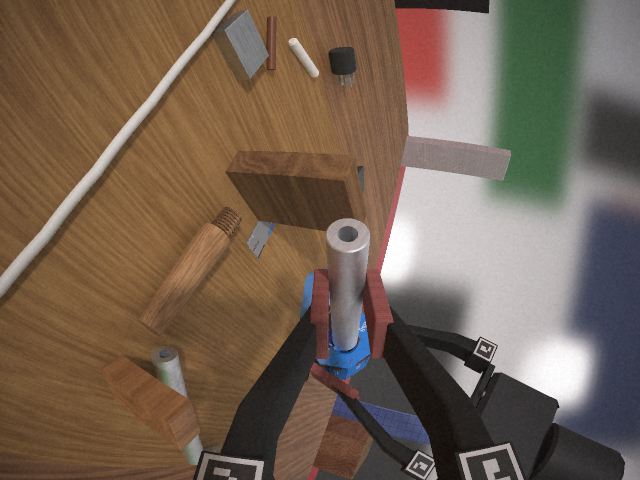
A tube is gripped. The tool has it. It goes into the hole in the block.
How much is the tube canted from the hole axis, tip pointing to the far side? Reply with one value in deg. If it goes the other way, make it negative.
0

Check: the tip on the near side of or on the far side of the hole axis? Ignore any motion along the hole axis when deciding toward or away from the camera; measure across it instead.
Near side

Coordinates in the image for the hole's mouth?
[344, 340]

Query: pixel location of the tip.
[345, 338]

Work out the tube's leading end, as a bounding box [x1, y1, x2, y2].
[332, 327, 357, 350]

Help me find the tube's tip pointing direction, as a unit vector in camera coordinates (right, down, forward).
[0.06, 0.62, 0.78]

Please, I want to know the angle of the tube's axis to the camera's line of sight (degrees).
21°

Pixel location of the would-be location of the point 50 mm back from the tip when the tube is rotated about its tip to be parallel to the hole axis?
[349, 307]
